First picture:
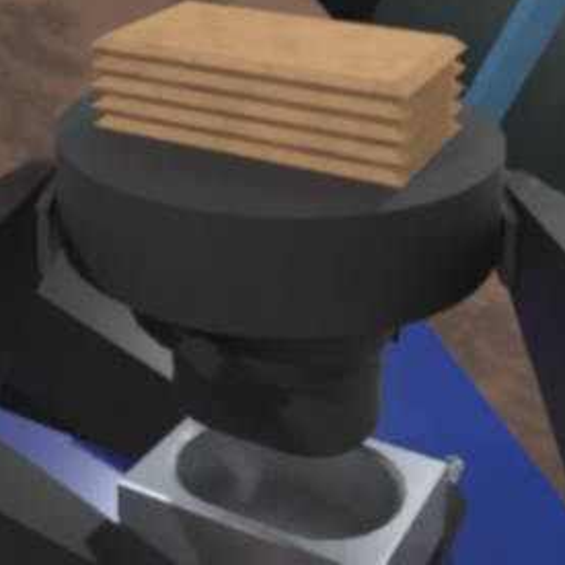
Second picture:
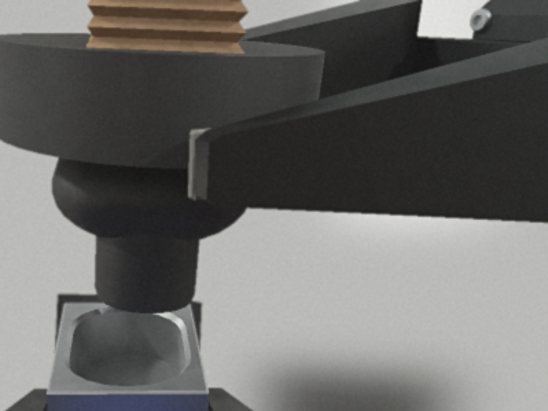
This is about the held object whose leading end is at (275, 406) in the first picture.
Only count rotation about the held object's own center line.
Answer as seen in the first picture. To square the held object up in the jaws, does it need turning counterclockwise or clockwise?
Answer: Counterclockwise
